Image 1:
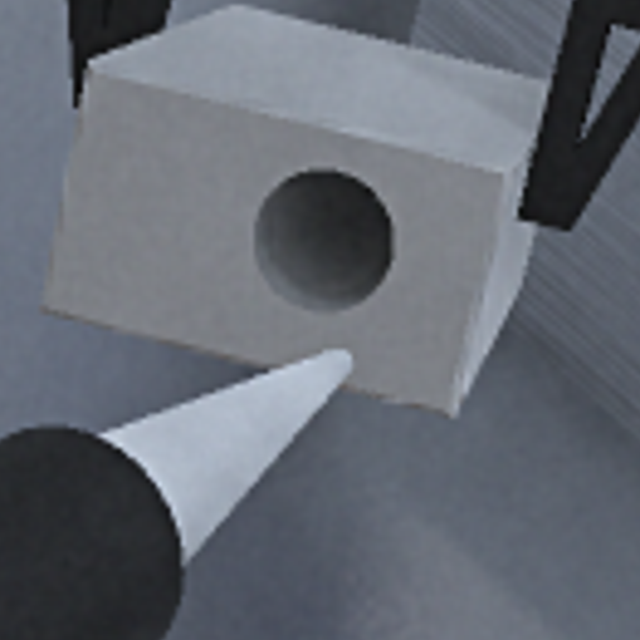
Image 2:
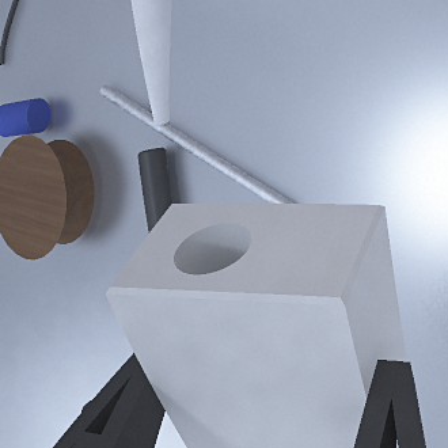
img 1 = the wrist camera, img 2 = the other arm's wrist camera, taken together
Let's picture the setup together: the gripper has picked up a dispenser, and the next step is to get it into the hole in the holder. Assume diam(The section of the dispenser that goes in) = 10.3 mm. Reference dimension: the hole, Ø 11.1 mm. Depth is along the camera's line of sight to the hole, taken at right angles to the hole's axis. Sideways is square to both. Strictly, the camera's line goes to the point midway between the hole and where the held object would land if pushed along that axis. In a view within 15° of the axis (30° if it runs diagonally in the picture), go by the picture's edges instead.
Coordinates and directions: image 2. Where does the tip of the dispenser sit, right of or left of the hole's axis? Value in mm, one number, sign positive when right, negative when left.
-2

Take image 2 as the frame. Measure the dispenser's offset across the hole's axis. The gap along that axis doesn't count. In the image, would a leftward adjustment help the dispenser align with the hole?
No

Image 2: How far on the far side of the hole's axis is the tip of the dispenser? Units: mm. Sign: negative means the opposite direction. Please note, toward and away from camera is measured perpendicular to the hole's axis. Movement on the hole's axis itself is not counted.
7

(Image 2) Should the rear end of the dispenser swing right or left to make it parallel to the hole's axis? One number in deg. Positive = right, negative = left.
-7

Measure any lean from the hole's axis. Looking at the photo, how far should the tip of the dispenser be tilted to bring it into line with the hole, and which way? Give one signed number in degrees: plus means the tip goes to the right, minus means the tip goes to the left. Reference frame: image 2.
7°
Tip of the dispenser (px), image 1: (339, 362)
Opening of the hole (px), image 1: (323, 241)
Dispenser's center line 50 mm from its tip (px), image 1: (35, 575)
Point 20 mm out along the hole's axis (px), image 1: (270, 294)
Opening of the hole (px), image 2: (212, 247)
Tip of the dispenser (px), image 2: (161, 121)
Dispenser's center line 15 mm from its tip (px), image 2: (152, 7)
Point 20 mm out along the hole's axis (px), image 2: (173, 109)
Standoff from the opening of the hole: 17 mm
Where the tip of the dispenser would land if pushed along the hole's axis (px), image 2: (193, 227)
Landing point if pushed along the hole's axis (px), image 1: (376, 313)

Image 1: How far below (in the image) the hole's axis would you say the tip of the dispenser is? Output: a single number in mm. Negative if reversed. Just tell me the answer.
6

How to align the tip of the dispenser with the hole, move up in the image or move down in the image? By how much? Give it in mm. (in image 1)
Up, 6 mm
